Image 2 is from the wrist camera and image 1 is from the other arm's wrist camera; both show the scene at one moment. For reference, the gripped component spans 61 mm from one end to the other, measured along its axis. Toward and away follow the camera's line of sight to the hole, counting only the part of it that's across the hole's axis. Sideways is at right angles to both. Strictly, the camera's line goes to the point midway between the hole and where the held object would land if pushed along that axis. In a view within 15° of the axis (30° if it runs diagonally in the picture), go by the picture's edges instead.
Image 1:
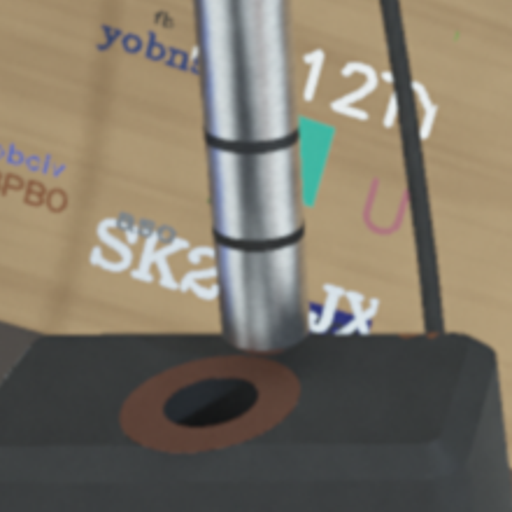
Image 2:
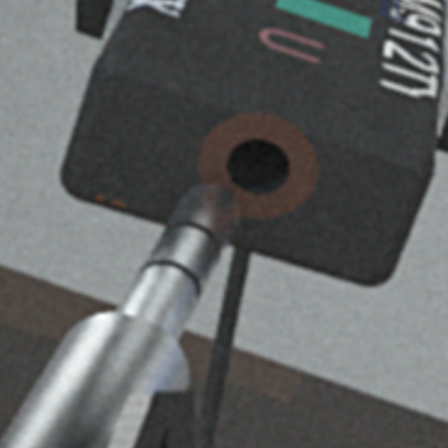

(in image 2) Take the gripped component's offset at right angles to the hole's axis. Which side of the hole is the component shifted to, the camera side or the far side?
The far side, 4.7 mm.

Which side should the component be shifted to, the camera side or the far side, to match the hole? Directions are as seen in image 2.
The camera side, 4.7 mm.

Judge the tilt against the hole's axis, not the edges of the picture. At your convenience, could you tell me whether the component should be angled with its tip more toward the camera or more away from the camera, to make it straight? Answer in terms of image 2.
Away

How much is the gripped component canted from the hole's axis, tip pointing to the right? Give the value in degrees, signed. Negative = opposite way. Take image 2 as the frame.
6

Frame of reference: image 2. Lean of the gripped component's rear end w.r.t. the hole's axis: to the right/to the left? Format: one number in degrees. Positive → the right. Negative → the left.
-6

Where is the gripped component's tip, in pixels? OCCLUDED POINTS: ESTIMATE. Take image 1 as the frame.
(266, 340)

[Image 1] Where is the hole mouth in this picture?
(211, 402)

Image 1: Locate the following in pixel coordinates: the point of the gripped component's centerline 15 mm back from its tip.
(253, 156)

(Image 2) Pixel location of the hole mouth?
(258, 166)

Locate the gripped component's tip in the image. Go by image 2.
(213, 205)

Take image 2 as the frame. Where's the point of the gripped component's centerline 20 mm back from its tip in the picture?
(157, 307)

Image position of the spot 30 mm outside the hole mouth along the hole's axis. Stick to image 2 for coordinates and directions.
(214, 318)

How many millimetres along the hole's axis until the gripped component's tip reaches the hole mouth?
2.3 mm

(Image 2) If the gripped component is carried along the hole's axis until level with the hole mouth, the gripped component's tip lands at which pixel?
(216, 195)

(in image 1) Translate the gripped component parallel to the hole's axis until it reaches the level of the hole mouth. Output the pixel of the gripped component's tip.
(272, 366)

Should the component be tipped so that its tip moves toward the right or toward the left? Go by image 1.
Its tip should move toward the right.

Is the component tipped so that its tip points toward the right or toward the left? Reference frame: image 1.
Its tip points toward the left.
